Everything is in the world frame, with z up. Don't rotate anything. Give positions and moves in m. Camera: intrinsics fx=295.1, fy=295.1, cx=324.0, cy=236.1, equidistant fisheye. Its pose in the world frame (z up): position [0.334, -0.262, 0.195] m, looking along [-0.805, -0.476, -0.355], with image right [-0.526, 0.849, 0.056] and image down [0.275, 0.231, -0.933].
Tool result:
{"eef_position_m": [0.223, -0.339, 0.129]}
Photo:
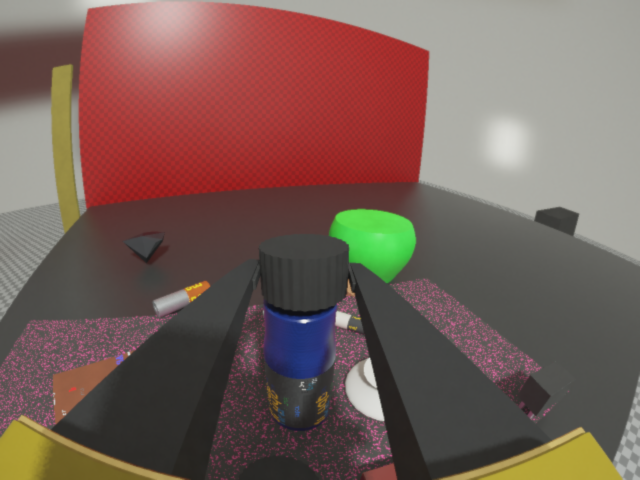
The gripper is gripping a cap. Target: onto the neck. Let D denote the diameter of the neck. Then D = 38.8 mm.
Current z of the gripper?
0.129
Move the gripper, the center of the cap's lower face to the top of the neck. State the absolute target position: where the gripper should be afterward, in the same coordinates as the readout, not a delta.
[0.222, -0.342, 0.122]
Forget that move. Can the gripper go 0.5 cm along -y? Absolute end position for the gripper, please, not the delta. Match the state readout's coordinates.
[0.223, -0.344, 0.129]
